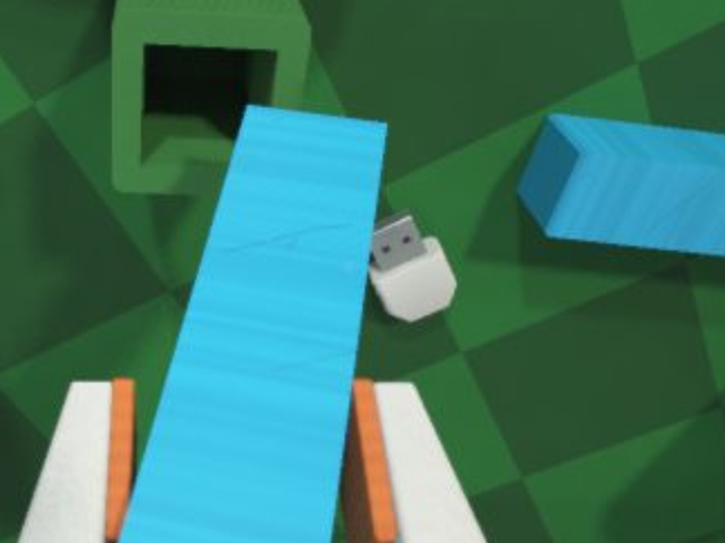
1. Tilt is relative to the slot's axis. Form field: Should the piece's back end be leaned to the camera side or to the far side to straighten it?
The back end should be leaned 12° to the camera side.

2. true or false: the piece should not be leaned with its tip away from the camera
false

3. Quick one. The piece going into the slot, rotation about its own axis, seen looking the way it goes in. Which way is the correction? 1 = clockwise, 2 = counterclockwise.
1

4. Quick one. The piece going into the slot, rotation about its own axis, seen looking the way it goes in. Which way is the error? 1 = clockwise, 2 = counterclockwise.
2

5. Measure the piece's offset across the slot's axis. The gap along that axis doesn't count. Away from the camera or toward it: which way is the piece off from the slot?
away

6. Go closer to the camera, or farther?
Closer.

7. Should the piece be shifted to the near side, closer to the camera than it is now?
Yes

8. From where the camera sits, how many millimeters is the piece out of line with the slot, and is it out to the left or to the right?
14.6 mm, to the right

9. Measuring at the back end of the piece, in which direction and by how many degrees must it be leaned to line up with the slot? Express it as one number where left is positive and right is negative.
-17°

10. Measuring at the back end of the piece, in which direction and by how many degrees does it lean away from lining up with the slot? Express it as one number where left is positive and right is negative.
+17°
